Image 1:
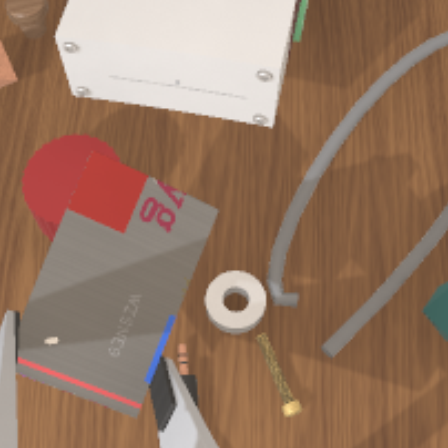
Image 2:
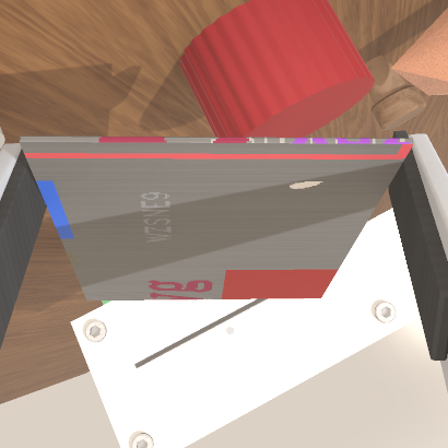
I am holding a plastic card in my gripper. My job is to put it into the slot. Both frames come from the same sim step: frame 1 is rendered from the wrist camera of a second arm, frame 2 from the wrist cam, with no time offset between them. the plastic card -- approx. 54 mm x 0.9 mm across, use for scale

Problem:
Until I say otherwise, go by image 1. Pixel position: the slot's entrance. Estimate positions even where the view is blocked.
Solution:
(177, 86)
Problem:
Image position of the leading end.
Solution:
(156, 179)
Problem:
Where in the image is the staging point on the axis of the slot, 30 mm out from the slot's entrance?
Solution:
(159, 151)
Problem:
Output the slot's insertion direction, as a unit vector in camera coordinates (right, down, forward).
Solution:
[0.20, -0.97, 0.16]
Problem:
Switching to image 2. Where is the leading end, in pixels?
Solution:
(205, 297)
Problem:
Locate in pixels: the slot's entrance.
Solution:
(224, 318)
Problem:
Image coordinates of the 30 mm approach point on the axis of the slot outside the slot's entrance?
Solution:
(219, 316)
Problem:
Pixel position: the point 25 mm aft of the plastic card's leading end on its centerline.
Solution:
(208, 266)
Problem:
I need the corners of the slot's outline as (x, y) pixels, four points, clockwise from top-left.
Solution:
(137, 362), (307, 272), (309, 276), (139, 367)
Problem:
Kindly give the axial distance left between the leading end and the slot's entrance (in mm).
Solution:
40
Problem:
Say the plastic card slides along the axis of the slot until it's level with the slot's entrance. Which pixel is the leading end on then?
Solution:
(214, 303)
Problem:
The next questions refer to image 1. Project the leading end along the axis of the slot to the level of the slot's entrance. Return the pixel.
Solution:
(180, 93)
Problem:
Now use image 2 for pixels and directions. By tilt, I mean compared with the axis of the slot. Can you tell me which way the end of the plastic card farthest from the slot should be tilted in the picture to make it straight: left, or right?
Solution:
Left
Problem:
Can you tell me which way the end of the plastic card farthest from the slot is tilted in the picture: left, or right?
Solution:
Right
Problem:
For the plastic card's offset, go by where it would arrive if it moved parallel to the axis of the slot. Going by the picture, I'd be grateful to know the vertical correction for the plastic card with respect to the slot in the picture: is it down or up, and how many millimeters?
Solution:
Down, 4 mm
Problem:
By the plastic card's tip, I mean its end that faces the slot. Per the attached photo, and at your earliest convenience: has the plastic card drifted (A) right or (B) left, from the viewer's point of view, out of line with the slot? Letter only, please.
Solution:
B
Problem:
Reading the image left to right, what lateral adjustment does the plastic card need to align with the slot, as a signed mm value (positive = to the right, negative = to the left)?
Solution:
+3 mm
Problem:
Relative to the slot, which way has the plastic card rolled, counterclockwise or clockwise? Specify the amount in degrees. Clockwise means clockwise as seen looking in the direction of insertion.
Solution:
26 degrees clockwise
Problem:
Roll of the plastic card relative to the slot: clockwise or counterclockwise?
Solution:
Clockwise
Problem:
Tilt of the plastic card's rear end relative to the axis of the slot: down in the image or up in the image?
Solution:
Up
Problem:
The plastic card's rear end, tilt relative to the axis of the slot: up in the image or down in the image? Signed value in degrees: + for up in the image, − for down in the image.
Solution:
12
